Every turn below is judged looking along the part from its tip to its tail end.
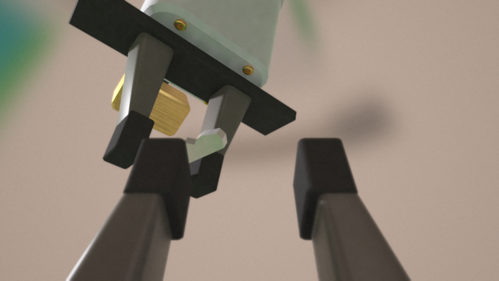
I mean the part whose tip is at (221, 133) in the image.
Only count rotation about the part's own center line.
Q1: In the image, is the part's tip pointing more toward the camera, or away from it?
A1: toward
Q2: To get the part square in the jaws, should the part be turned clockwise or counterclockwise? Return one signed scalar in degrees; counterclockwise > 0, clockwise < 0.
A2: 17
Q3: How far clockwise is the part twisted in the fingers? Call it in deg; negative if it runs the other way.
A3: 17
